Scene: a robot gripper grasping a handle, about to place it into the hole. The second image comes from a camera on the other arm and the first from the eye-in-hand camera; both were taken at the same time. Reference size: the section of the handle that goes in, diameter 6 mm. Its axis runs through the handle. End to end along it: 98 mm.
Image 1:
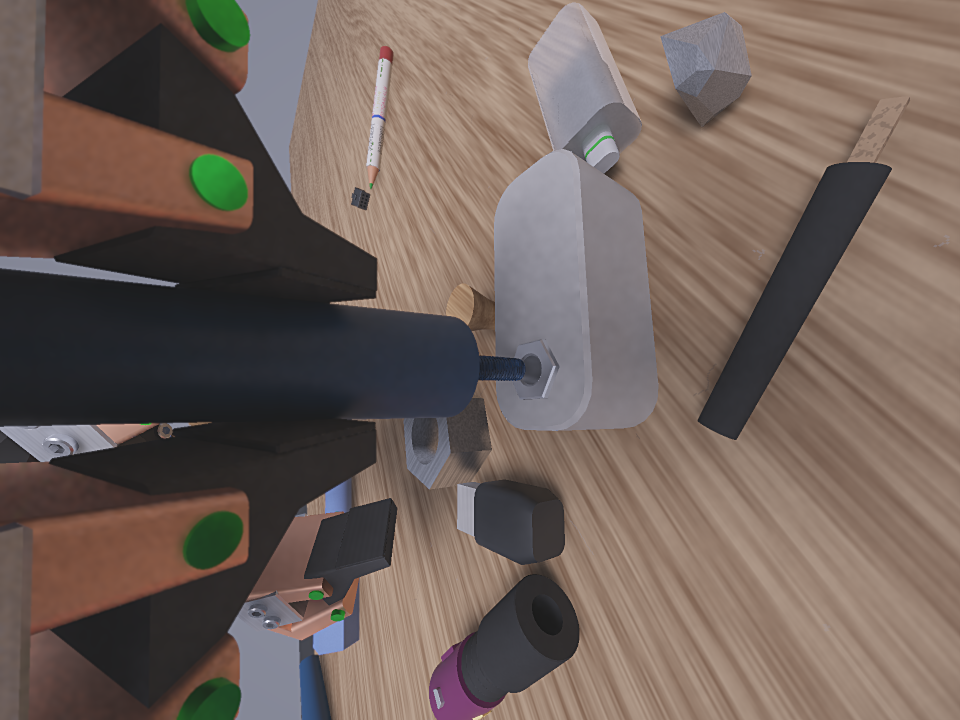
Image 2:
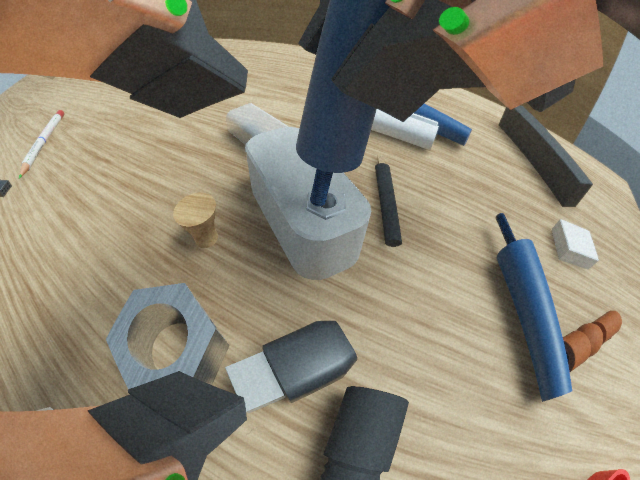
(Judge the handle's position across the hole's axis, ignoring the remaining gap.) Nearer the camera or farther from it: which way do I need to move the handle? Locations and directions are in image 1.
Nearer the camera.
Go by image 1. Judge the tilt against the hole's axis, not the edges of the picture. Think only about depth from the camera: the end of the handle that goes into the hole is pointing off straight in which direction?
Away from the camera
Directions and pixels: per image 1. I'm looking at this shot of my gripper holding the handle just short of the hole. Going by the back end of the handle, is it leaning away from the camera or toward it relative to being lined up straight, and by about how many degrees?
Toward the camera, 7°
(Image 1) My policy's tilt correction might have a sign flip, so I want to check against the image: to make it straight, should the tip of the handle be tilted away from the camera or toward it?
The tip should be tilted toward the camera.
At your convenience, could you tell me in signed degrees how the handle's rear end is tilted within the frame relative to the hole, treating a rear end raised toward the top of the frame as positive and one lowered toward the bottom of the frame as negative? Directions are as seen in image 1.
-2°
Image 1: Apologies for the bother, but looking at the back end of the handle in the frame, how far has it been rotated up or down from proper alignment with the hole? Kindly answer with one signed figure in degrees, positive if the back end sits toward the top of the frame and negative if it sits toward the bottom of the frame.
-2°
